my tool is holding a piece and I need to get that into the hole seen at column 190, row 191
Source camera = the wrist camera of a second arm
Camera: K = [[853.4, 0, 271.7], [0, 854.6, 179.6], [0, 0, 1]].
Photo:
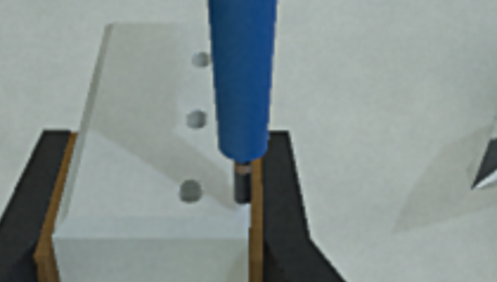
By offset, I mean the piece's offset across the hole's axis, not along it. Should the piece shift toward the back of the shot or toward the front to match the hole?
Toward the back

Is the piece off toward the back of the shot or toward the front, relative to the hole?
Toward the front

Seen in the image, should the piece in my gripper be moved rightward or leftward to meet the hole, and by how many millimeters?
Leftward, 6.9 mm
